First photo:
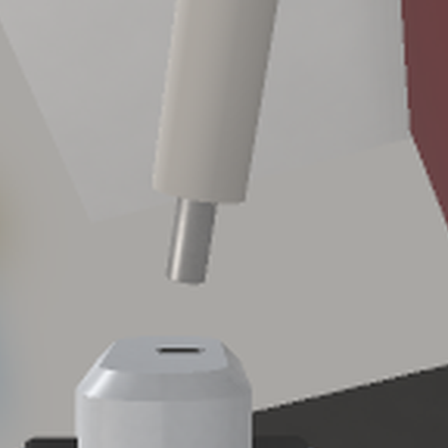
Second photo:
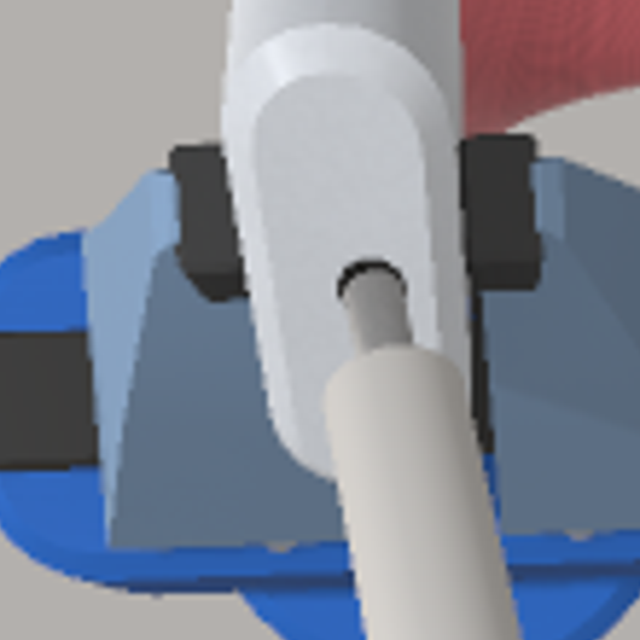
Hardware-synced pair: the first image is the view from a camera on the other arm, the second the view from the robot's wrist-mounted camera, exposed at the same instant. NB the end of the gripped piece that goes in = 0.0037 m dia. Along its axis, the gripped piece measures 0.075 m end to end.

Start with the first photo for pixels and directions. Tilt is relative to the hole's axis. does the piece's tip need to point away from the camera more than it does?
no

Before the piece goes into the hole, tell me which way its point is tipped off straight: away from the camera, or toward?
Away

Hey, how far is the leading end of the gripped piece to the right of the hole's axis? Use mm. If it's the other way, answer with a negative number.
0.5

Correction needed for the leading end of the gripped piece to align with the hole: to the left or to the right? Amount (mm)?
left, 0.5 mm

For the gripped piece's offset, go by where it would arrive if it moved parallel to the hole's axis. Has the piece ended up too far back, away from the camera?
Yes

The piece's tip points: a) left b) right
a

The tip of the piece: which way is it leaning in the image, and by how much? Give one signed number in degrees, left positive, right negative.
8°
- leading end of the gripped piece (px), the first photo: (185, 278)
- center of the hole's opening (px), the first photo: (179, 350)
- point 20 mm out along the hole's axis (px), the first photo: (179, 129)
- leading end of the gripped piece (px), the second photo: (373, 291)
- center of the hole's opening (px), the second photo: (372, 289)
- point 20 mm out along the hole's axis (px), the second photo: (369, 490)
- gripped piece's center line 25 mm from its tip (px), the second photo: (441, 624)
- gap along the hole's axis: 6.5 mm
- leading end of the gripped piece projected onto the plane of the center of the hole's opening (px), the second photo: (373, 231)
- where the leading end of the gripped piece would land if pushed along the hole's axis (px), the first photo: (185, 346)

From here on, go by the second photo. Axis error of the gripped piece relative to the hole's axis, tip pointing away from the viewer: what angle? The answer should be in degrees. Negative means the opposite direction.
-12

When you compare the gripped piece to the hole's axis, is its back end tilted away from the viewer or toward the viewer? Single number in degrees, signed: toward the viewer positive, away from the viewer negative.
-12
